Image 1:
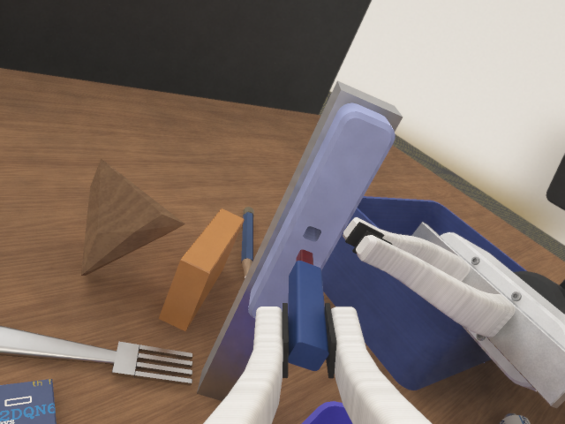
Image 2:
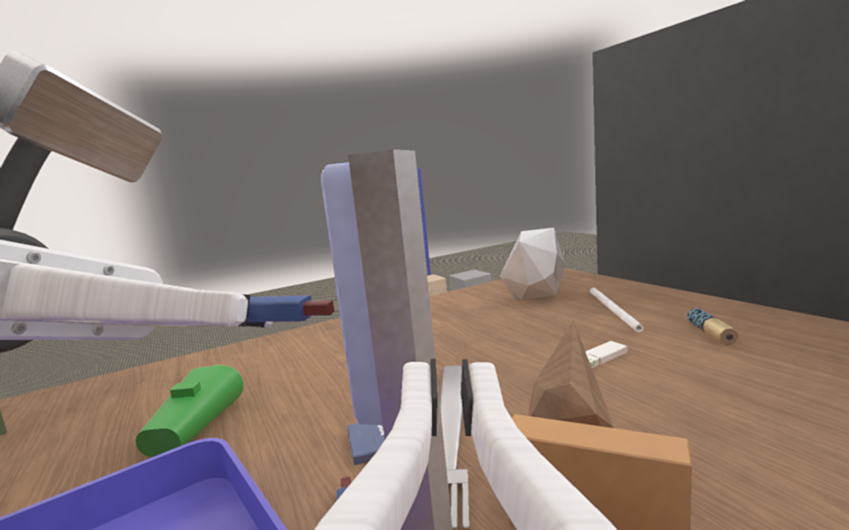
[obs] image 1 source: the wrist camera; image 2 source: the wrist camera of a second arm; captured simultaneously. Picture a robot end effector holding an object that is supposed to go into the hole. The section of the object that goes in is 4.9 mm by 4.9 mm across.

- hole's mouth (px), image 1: [312, 234]
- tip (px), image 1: [304, 256]
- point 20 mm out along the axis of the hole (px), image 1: [314, 266]
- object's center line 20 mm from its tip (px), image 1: [305, 292]
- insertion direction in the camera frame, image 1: [0.03, -0.47, 0.88]
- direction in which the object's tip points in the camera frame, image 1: [0.03, -0.47, 0.88]
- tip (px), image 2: [331, 307]
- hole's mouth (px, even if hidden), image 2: [348, 295]
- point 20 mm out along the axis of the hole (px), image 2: [299, 296]
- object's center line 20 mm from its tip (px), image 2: [283, 308]
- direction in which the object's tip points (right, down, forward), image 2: [0.96, -0.04, -0.27]
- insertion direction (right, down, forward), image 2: [0.96, -0.04, -0.27]
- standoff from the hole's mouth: 8 mm
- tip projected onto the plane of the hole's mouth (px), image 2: [351, 307]
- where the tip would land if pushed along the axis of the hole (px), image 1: [304, 243]

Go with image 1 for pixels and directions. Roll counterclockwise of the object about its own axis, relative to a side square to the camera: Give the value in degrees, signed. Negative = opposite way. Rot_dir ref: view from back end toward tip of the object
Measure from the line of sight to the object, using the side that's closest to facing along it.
-26

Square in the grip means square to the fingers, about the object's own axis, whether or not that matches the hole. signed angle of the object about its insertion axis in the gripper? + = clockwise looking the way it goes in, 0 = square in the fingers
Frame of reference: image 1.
+22°

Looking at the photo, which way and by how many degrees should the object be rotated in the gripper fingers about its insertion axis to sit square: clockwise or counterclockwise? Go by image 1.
counterclockwise, 22°

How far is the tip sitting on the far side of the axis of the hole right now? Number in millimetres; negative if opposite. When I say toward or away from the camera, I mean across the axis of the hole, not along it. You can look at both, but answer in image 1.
+4

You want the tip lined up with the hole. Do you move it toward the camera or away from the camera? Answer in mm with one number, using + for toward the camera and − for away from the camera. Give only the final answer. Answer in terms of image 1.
+4

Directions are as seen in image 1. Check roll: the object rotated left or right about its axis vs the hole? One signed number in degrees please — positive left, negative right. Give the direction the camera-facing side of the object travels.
0

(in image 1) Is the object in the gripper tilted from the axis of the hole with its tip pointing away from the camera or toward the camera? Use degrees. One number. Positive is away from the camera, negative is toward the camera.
0
